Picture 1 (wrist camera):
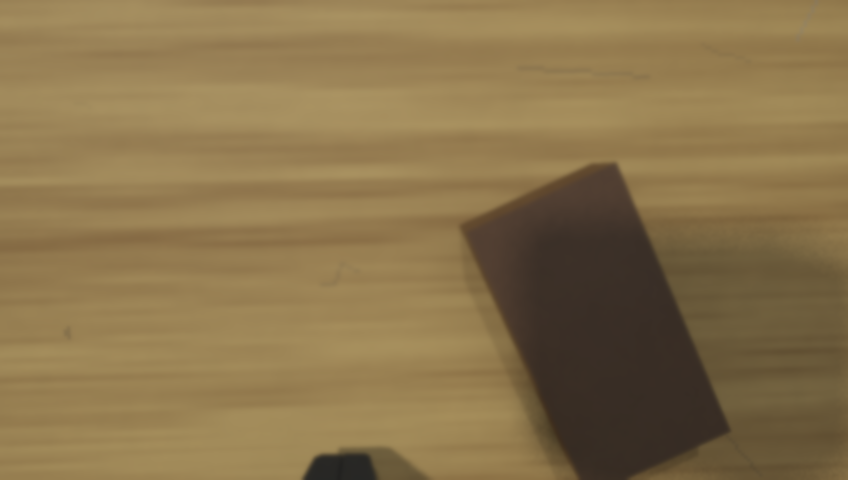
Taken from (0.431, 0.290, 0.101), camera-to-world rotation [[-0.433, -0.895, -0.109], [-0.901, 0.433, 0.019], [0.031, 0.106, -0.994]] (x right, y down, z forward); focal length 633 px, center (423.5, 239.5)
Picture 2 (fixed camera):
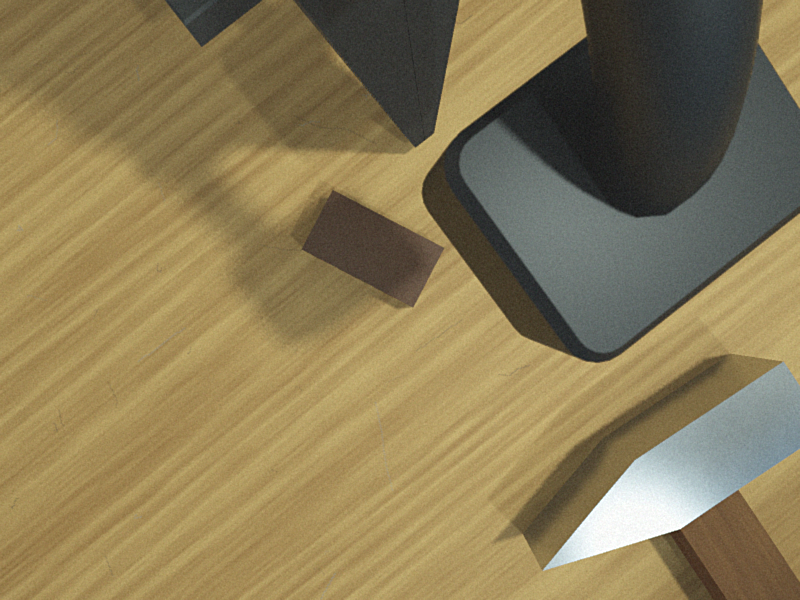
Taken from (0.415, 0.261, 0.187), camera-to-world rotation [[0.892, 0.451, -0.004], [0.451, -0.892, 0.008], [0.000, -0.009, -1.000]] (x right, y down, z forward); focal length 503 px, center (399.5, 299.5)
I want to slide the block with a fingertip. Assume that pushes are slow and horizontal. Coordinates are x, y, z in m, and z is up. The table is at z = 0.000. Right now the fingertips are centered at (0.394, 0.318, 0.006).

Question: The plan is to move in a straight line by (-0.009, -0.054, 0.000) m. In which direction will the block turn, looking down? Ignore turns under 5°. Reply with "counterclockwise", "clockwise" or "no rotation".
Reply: counterclockwise
